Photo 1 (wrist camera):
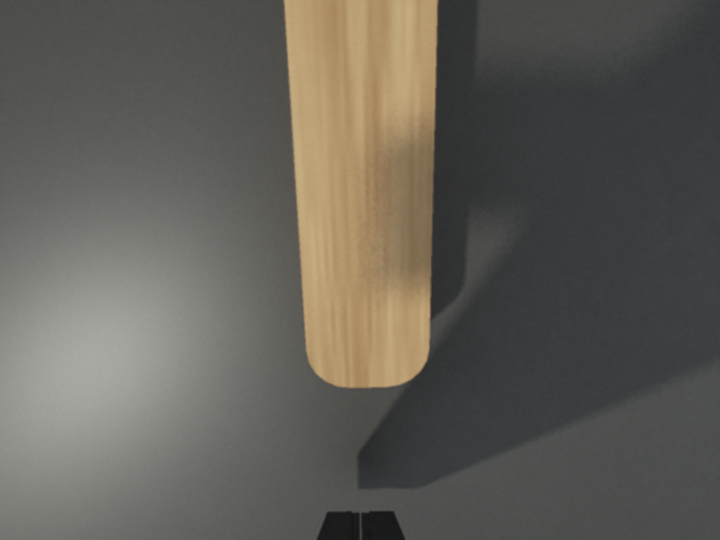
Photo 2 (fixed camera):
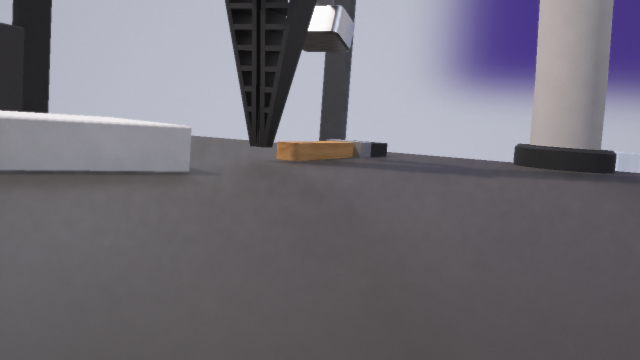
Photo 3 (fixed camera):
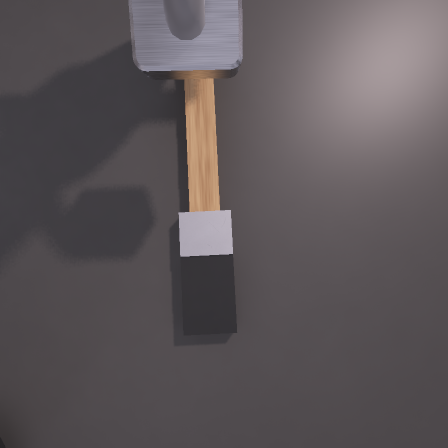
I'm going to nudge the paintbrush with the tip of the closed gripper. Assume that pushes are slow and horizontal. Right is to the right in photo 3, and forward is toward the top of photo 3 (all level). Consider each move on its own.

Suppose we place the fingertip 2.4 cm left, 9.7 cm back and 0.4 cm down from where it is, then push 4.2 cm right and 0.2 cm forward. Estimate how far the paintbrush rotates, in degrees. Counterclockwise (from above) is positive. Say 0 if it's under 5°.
-21

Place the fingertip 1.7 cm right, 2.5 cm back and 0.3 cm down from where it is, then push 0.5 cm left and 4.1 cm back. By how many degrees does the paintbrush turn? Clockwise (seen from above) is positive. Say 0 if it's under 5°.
0

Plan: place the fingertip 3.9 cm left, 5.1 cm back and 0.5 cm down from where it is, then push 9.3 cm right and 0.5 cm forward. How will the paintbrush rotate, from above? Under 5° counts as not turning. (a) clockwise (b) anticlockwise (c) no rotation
a

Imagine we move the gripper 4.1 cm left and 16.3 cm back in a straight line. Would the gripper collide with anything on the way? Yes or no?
Yes

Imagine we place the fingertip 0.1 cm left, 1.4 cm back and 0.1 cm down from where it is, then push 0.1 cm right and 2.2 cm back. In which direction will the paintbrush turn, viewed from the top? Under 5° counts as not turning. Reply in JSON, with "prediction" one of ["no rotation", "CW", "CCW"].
{"prediction": "no rotation"}

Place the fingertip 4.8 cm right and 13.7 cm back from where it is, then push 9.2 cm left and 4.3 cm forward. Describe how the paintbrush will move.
It slides, and turns counterclockwise by about 30° (seen from above).

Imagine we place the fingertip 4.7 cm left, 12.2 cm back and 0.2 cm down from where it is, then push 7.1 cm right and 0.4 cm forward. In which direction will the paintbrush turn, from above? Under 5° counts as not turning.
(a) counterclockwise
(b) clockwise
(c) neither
b

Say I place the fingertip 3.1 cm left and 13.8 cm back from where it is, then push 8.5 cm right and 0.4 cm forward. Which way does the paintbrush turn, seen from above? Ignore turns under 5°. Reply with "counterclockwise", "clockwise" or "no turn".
counterclockwise

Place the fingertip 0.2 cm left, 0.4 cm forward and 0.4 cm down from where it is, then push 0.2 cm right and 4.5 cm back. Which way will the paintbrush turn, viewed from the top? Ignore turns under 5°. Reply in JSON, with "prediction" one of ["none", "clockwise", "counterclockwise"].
{"prediction": "none"}

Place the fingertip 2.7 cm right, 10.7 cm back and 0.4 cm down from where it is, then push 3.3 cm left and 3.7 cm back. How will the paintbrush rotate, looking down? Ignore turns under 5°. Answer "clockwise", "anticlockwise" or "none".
none

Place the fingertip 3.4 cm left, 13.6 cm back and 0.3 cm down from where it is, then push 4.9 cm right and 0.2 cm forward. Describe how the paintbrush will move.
It slides, and turns counterclockwise by about 20° (seen from above).

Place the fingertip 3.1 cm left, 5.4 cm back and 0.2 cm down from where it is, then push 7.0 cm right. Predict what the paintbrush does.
It slides, and turns clockwise by about 25° (seen from above).

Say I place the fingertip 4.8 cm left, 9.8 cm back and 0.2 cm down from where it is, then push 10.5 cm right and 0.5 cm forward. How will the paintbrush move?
It slides, and turns clockwise by about 45° (seen from above).

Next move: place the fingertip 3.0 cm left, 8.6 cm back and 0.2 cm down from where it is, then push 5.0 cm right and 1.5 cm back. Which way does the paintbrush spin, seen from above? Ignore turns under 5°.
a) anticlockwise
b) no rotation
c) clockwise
c
